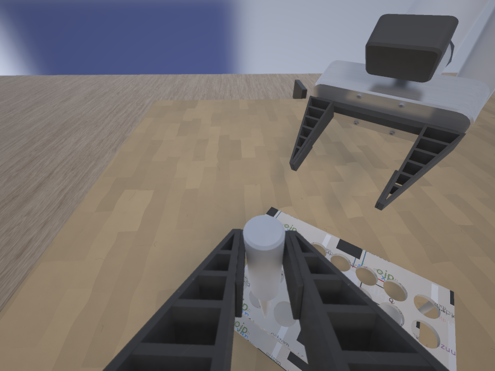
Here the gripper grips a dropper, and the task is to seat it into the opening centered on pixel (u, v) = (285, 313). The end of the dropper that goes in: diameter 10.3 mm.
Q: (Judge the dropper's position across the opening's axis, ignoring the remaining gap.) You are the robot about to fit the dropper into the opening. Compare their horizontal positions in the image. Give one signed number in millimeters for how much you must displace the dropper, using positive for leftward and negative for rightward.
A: -11.8 mm
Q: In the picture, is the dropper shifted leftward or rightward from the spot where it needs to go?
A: It's shifted leftward.
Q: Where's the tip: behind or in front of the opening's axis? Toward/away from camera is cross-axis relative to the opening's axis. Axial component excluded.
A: In front
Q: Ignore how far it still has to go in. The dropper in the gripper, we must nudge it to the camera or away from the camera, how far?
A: Away from the camera, 10.8 mm.
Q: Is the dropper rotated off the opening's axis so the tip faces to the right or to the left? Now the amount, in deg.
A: Right, 3 degrees
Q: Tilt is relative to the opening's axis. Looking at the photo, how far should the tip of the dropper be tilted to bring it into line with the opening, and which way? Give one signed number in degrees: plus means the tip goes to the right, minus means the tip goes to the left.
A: -3°
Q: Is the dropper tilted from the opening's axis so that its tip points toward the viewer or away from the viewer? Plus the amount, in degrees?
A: Away, 4 degrees
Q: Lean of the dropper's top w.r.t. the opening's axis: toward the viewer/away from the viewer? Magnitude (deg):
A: Toward, 4 degrees
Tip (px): (265, 317)
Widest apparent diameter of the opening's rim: 27 px
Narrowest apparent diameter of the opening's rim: 23 px
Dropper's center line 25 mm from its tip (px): (265, 303)
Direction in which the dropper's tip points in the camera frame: [0.06, 0.72, 0.69]
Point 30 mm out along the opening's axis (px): (291, 294)
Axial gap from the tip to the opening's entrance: 11.5 mm
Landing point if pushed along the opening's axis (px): (264, 323)
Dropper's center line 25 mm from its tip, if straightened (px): (268, 300)
